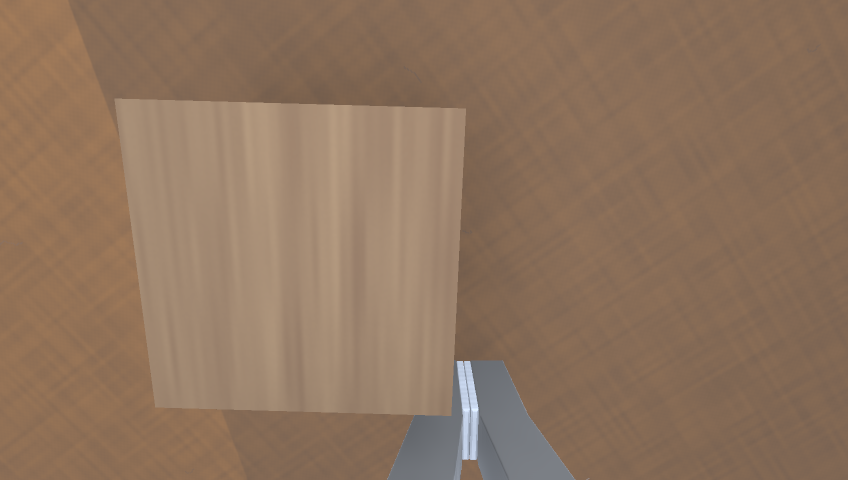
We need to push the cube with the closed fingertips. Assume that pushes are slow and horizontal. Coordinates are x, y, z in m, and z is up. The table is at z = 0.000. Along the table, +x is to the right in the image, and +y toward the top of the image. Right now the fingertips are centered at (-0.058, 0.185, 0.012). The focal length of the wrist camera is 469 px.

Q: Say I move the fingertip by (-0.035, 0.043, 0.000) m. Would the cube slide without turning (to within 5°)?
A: Yes
